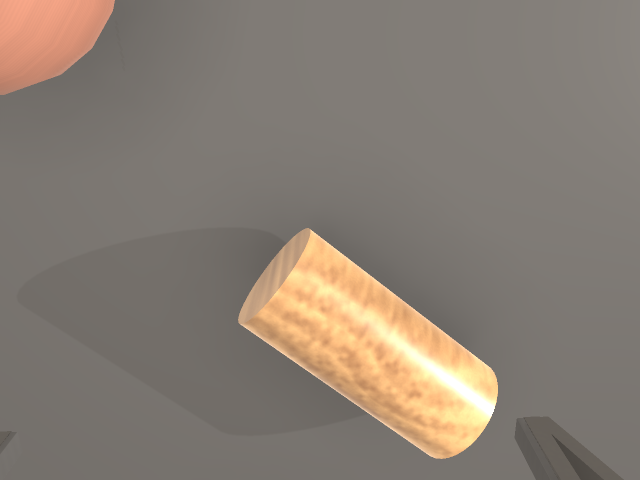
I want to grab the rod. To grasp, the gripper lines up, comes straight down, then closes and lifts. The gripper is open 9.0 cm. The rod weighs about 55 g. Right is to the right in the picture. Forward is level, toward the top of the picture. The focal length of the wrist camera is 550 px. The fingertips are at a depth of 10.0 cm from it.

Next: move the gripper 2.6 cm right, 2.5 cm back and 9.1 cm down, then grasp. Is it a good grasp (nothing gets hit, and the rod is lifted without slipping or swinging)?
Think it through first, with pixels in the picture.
Open fingertips: (235, 325) and (490, 318)
Their height above the table: 0.9 cm
Way in: clear.
The fingers overlap it by 2.9 cm from their tips.
Width at the pads: 5.6 cm
Once gripped, the pads press on it about 30° from head-on.
Weight: about 55 g
Center of mass: (369, 344), 0.6 cm horizontally from the middle of where it's gripped
The pads can hold that.
Answer: Yes.

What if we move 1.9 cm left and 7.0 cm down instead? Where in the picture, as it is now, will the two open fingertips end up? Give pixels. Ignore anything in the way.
(74, 283) and (372, 275)

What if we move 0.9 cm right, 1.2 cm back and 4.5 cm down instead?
(145, 362) and (483, 353)

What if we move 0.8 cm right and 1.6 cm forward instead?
(52, 366) and (572, 352)

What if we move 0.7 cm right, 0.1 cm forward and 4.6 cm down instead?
(135, 319) and (481, 309)
